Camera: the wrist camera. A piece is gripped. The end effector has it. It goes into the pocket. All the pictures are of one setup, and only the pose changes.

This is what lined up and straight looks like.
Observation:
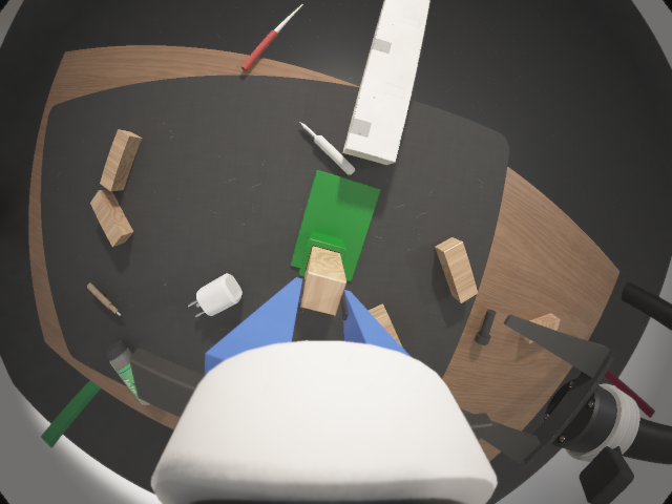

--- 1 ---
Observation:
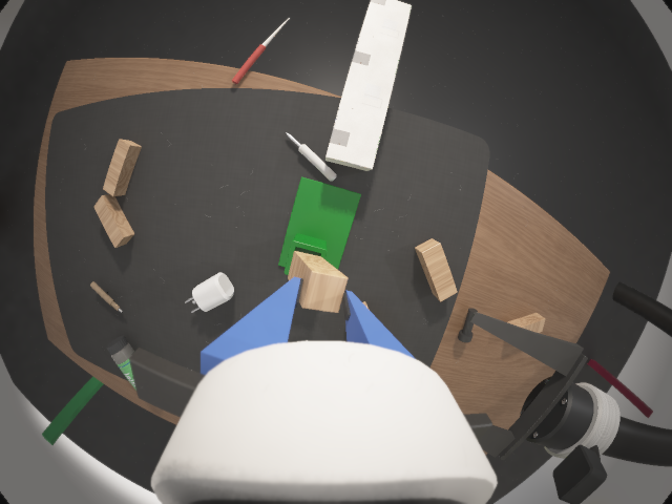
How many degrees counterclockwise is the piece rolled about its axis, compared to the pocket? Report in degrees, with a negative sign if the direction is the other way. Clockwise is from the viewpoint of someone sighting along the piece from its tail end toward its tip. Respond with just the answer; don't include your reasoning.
0
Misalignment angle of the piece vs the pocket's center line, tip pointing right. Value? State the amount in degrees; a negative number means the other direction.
-14
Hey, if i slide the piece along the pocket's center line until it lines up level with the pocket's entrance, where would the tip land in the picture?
(305, 259)
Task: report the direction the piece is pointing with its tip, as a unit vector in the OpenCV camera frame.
[-0.31, -0.18, 0.93]

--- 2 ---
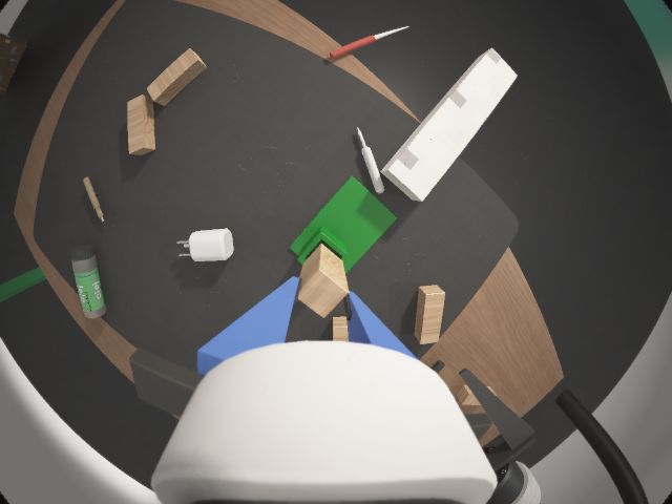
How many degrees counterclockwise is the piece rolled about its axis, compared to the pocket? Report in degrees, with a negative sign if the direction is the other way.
0
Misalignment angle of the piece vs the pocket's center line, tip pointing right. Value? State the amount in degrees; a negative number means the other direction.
0
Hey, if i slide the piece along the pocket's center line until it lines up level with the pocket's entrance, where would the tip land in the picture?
(322, 258)
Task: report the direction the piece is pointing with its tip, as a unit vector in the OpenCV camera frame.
[-0.04, -0.26, 0.97]

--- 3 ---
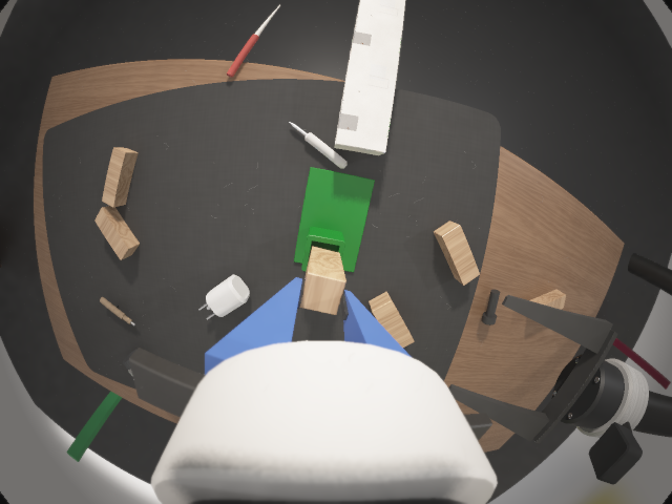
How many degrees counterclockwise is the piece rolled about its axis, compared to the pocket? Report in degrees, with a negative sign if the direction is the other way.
-4
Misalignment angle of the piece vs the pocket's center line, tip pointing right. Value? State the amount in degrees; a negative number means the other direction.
0
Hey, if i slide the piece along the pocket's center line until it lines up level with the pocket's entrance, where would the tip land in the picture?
(322, 259)
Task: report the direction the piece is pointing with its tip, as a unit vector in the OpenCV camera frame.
[-0.05, -0.25, 0.97]

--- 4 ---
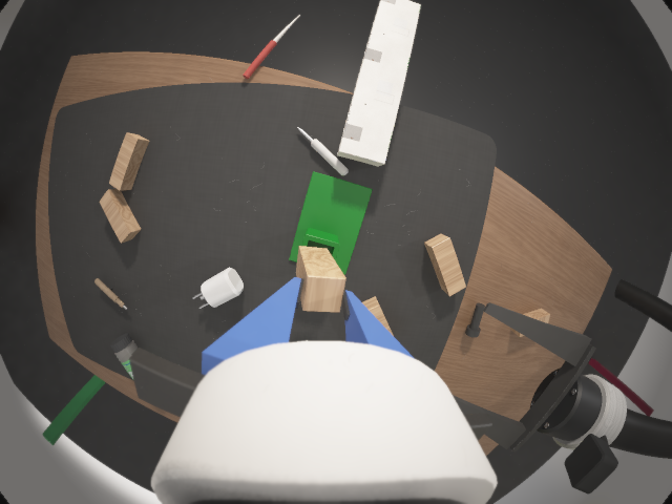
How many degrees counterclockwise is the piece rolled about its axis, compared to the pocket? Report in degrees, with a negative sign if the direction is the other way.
8
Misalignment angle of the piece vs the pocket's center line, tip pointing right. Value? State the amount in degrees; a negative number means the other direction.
-10
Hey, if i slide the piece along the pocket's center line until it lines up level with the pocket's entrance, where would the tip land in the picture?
(312, 253)
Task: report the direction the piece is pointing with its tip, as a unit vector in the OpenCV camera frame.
[-0.21, -0.29, 0.94]

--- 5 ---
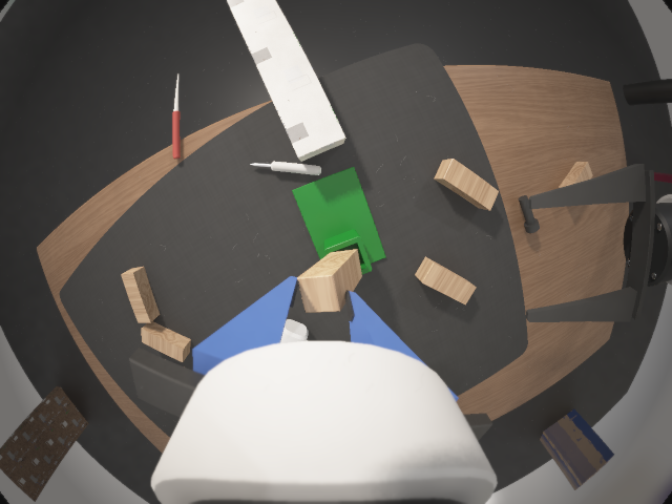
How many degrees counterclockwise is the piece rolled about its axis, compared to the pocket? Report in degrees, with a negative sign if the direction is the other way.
-9
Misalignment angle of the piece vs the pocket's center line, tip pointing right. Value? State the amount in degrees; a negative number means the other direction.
19
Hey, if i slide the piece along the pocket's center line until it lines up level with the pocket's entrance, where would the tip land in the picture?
(345, 261)
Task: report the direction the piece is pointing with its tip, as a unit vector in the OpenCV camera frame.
[0.29, -0.24, 0.93]

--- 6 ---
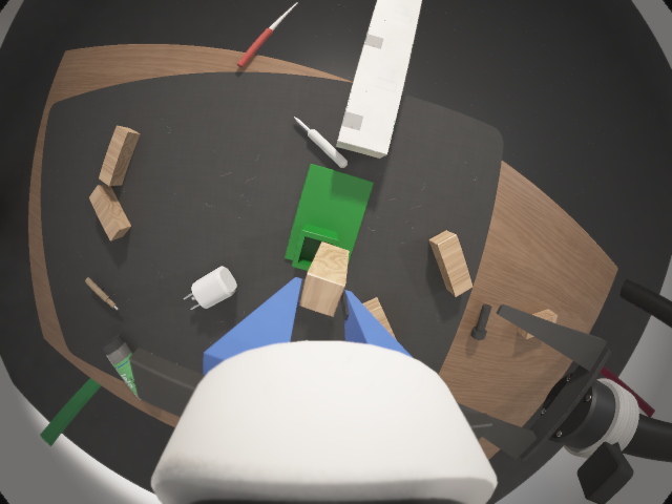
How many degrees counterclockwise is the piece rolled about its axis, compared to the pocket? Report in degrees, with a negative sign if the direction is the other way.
-2
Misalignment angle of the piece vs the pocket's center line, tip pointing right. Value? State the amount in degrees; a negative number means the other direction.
7
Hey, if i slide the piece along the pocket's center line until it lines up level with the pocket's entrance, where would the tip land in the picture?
(331, 257)
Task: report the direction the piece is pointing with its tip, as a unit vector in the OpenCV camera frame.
[0.08, -0.32, 0.95]

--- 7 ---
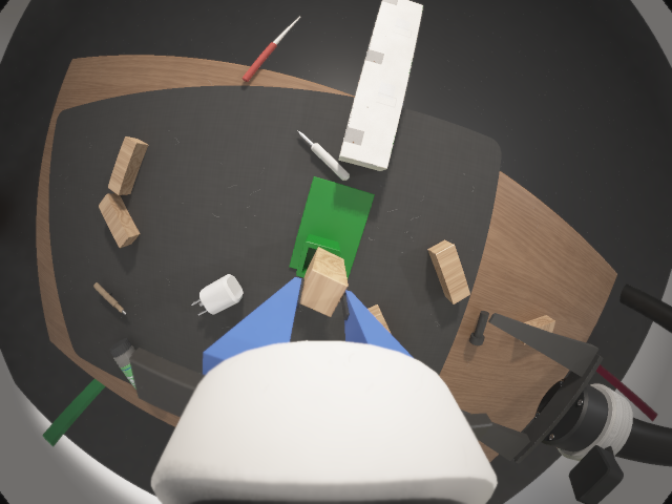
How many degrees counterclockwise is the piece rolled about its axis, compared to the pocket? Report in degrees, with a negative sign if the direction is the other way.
-10
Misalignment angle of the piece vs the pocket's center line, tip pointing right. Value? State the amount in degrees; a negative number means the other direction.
1
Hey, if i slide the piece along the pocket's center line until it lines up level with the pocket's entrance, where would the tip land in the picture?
(324, 261)
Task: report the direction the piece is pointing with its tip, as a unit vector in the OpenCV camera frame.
[-0.01, -0.22, 0.98]
